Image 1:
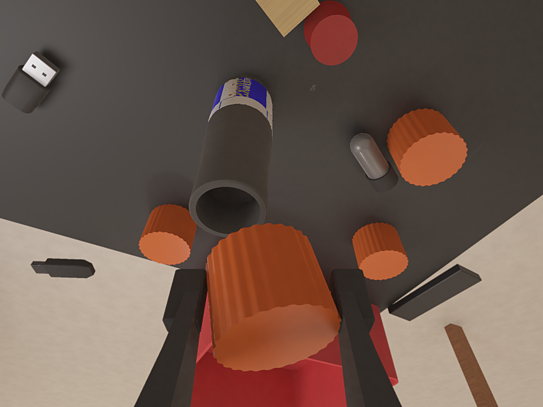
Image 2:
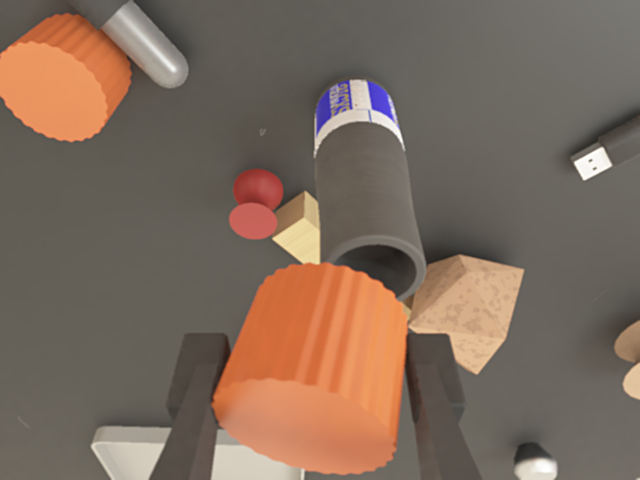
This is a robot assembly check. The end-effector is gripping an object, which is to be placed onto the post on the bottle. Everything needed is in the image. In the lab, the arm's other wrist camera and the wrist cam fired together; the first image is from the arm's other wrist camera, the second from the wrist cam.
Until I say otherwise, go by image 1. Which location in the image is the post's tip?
(228, 212)
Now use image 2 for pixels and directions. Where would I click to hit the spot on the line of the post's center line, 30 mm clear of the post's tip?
(384, 377)
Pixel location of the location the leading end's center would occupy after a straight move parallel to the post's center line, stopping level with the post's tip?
(328, 261)
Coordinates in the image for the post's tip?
(372, 276)
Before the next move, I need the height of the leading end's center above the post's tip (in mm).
18
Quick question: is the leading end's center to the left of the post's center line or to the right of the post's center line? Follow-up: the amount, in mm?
11 mm left
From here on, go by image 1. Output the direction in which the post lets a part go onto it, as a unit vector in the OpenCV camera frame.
[0.00, -0.66, 0.75]
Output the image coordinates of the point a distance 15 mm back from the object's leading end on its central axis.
(269, 301)
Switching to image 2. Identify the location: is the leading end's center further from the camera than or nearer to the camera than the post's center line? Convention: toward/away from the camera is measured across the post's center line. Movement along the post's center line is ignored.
Nearer
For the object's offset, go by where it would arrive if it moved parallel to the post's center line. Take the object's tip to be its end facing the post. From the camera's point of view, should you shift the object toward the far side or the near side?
The far side
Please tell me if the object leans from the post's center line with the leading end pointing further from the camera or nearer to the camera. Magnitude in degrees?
1° further
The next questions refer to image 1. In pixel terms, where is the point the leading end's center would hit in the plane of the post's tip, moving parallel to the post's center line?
(261, 222)
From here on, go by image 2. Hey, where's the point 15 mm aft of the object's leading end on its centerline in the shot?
(315, 374)
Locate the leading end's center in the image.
(330, 317)
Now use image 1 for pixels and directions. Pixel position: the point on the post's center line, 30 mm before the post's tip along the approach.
(218, 283)
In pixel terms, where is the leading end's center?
(260, 261)
